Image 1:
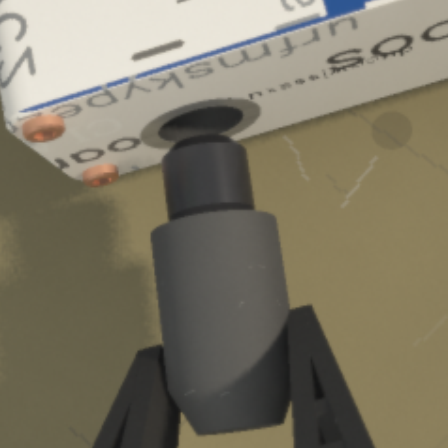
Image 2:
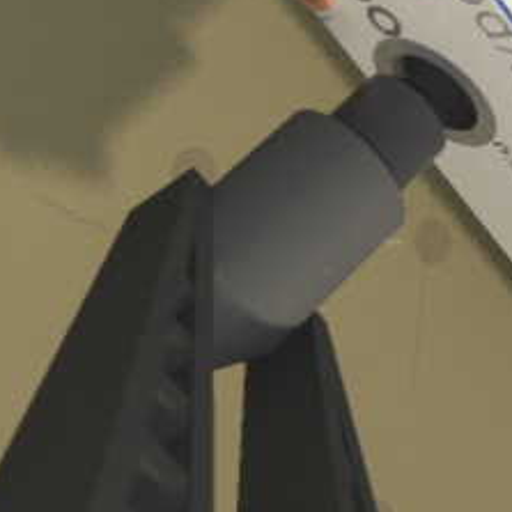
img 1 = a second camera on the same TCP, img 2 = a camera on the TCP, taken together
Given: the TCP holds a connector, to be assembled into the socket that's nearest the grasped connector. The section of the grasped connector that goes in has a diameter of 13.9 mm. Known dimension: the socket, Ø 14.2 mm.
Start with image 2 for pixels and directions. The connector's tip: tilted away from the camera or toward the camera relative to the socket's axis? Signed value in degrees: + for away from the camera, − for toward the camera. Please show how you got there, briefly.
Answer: If it were straight, the connector would be seen about 64° from end-on
It's seen about 62° from end-on
Its tail end leans 64 - 62 = 2° toward the camera, so its tip points away from the camera
So: 2

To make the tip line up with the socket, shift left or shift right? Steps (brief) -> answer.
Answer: Tip at [414, 105], socket at [433, 92]
Gap along the axis ≈ 3.2 mm
Pushed straight in, it lands at [428, 89]
Its miss has a component of 5.7 px left
Scale that way ≈ 7.45 px/mm
Offset = 5.7 / 7.45 = 0.8 mm
So: right

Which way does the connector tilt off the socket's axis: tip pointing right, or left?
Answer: right

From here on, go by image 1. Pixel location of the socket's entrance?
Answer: [200, 124]

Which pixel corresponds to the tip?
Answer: [202, 144]

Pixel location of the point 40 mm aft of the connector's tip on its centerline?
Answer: [235, 393]

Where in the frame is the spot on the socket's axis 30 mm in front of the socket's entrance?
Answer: [244, 302]

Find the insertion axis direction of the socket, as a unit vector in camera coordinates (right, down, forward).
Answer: [-0.22, -0.92, 0.31]

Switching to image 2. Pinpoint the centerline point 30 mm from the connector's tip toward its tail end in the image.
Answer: [261, 249]

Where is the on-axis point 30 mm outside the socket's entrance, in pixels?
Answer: [296, 252]

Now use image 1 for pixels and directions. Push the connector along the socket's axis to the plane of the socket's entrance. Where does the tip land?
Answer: [197, 126]
